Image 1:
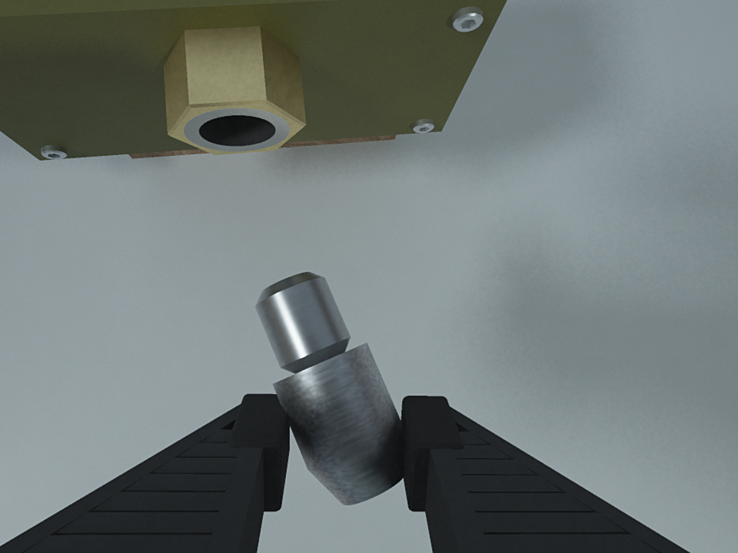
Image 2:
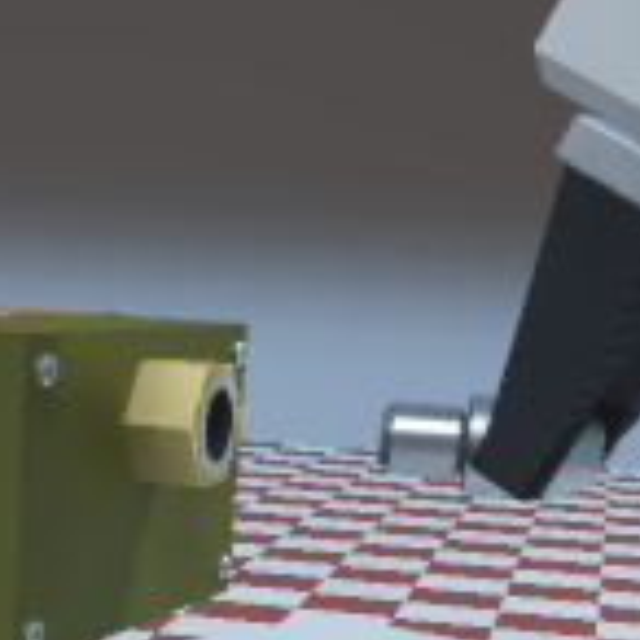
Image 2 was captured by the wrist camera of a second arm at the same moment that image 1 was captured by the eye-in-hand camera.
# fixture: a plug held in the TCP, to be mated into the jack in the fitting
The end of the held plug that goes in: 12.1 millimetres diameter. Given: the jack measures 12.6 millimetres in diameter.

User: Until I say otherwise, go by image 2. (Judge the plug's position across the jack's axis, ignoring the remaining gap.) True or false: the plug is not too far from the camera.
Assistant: False
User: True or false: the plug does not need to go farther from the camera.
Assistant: True
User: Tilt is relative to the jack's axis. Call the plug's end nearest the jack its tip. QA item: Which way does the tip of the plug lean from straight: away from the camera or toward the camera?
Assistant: The tip leans 17° toward the camera.
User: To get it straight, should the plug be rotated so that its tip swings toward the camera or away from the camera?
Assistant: Away from the camera
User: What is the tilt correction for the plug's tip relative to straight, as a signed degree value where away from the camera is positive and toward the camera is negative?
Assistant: +17°
